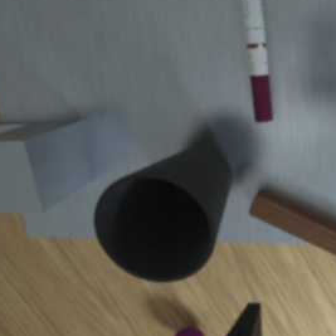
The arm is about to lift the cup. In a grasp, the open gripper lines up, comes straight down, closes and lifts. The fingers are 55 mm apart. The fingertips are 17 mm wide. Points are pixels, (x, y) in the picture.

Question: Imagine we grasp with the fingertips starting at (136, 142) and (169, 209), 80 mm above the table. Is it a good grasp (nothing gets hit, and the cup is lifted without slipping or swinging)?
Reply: Yes
